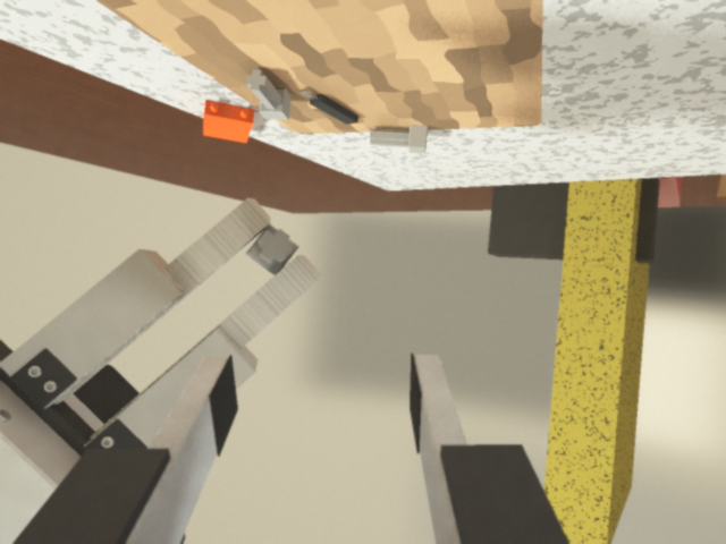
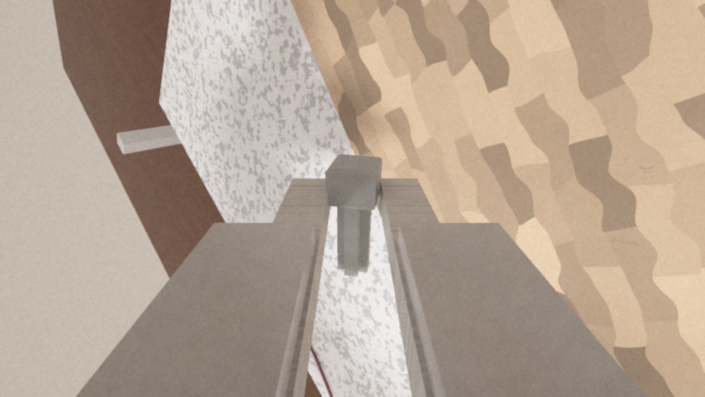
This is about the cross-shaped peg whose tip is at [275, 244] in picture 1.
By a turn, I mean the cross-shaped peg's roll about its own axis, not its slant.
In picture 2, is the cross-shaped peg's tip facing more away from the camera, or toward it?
Away
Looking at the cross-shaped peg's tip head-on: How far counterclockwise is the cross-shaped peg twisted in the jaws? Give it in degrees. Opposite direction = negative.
11
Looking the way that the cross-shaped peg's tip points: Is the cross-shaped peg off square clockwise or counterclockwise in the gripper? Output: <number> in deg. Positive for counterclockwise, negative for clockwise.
-11
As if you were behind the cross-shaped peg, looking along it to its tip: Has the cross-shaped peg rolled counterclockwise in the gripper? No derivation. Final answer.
No
